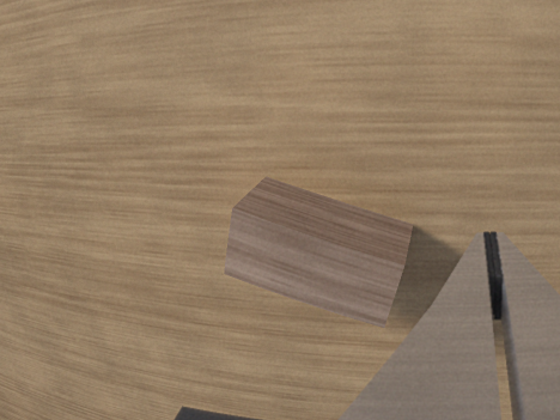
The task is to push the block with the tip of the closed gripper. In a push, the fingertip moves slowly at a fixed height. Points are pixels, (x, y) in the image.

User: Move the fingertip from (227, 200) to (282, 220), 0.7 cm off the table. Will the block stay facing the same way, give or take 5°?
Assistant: Yes.
